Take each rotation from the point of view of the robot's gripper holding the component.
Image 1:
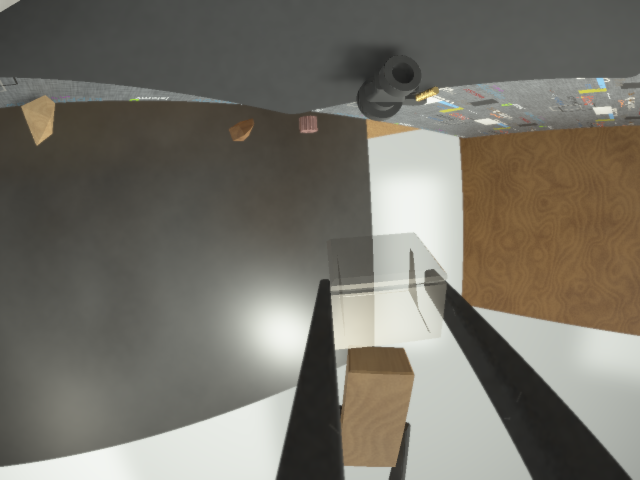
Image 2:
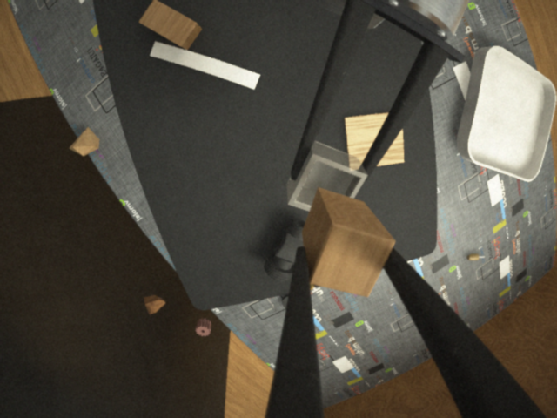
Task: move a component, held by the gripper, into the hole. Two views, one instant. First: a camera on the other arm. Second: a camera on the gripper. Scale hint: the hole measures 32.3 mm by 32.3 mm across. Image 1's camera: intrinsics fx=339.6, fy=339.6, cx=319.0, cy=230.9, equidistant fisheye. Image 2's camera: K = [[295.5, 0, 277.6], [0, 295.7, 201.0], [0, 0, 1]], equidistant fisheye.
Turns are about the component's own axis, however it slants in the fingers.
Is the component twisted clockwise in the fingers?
Yes
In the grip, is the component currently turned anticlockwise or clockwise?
Clockwise
